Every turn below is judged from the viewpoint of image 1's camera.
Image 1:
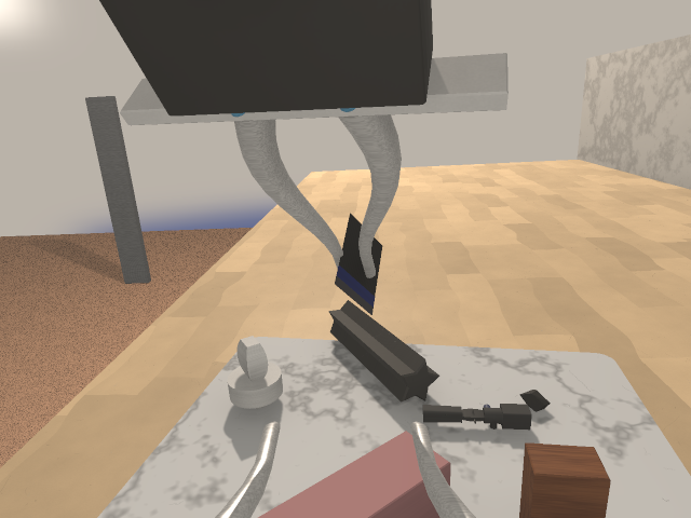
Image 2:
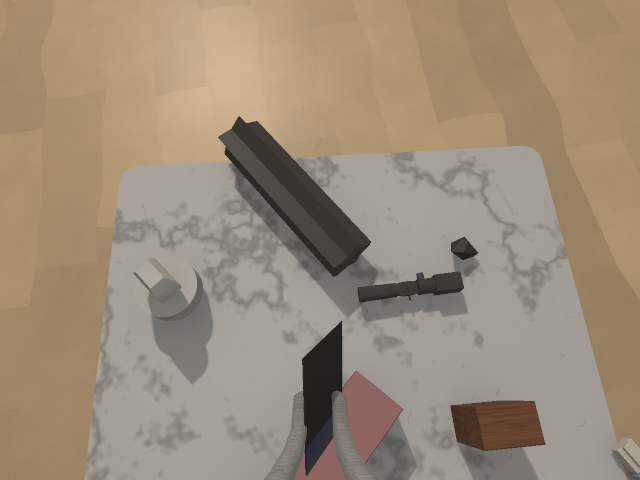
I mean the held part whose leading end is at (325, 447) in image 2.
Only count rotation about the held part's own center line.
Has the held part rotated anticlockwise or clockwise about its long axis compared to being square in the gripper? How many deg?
anticlockwise, 27°
